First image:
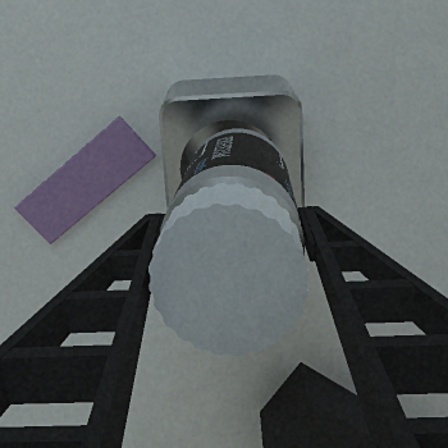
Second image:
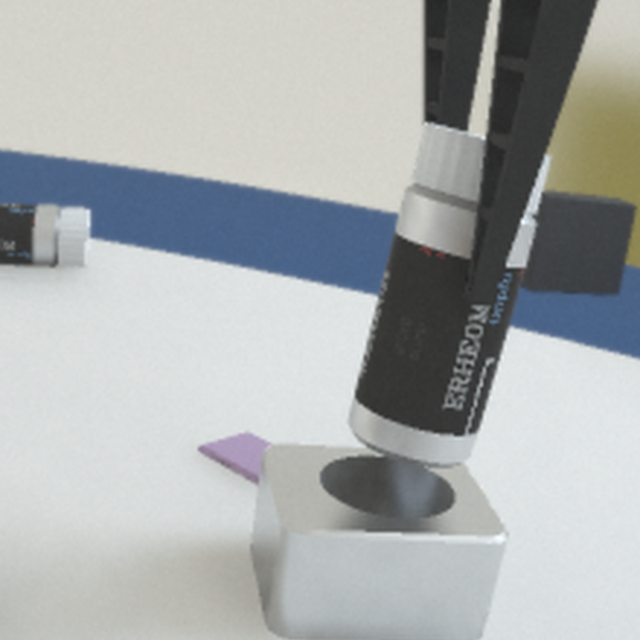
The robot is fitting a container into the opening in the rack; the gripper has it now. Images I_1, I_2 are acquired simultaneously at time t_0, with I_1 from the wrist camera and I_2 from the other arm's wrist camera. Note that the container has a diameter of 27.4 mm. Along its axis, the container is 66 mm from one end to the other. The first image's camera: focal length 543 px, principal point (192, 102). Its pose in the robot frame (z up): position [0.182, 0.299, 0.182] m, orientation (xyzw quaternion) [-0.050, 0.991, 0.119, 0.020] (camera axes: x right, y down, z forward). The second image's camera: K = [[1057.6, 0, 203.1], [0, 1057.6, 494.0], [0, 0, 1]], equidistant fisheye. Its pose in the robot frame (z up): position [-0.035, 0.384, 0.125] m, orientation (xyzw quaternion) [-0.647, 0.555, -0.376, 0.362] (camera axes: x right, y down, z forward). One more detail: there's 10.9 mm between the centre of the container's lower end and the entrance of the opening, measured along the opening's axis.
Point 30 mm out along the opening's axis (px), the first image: (231, 210)
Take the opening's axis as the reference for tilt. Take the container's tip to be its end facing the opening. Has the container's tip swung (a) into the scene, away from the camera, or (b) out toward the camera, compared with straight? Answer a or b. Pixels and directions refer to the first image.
a
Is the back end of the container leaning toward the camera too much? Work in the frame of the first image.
Yes
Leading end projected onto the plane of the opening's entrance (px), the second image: (399, 490)
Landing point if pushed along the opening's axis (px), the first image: (237, 161)
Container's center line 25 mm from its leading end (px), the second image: (437, 334)
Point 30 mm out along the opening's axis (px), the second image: (410, 356)
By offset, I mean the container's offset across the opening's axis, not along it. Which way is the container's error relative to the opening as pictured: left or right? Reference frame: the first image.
Right
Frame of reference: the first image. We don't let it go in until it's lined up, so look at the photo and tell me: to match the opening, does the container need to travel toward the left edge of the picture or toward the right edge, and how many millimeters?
Toward the left edge, 2 mm
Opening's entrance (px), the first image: (229, 168)
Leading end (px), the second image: (407, 445)
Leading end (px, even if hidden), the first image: (238, 175)
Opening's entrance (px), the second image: (387, 485)
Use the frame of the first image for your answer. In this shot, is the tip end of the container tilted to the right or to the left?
It's tilted to the right.
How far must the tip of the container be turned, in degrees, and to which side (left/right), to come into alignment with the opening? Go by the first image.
3 degrees, left
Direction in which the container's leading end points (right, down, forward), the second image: [-0.19, 0.90, 0.39]
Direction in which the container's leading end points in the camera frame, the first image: [0.11, -0.13, 0.99]
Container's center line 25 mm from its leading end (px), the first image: (235, 202)
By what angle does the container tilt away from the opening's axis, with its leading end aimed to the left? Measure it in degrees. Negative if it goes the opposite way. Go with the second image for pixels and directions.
5
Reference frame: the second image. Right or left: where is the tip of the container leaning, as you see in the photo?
left
